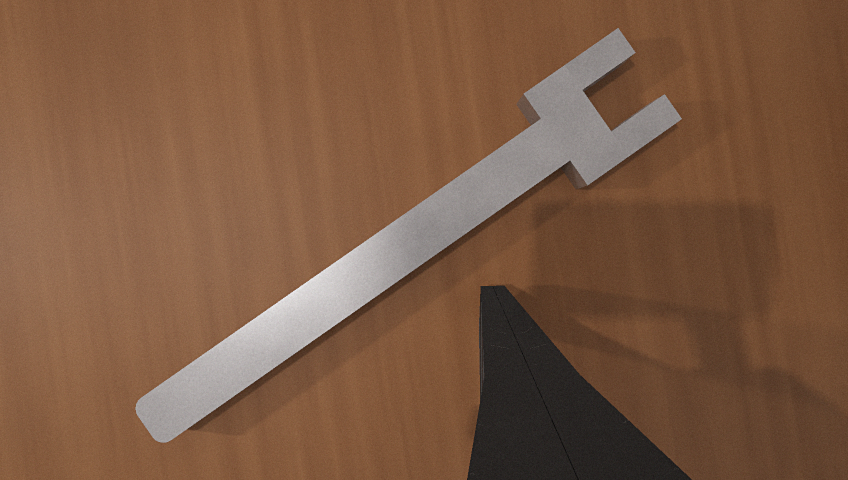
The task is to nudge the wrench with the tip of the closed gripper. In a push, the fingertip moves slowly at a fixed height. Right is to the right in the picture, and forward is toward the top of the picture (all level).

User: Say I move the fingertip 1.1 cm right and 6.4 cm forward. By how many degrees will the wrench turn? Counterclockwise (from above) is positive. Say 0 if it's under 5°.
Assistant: 13

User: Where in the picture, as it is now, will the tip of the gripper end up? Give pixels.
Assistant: [520, 125]

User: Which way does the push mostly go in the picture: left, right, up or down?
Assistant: up

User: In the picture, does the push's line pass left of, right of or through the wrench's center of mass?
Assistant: Right of it

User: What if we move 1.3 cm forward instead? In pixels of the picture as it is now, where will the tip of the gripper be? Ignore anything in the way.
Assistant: [490, 267]

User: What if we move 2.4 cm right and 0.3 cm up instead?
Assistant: [560, 305]

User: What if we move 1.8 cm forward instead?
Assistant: [490, 254]

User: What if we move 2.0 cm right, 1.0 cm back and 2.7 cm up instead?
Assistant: [576, 353]
